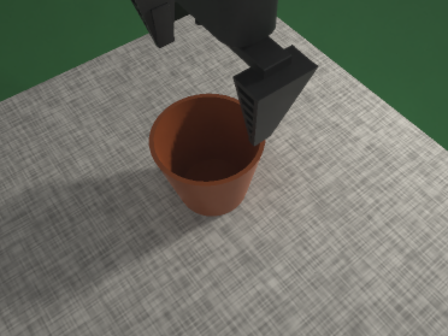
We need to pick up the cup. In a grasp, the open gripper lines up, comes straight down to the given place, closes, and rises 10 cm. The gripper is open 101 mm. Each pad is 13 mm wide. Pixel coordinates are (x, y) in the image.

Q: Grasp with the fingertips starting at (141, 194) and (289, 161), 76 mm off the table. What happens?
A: The fingers miss it, and close on air.
